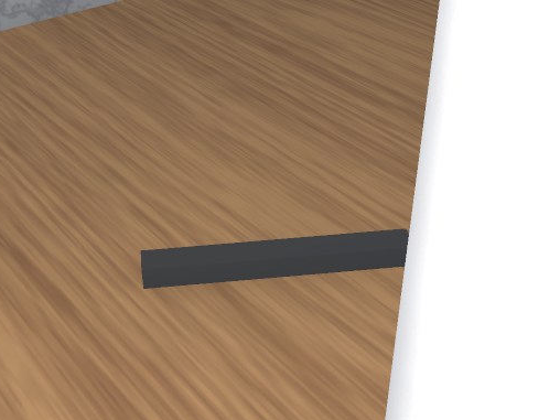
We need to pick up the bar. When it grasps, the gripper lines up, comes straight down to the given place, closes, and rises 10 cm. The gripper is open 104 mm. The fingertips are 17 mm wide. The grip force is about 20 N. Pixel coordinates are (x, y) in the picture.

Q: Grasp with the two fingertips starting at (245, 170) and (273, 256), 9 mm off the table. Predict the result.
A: A finger hits the bar on the way in.
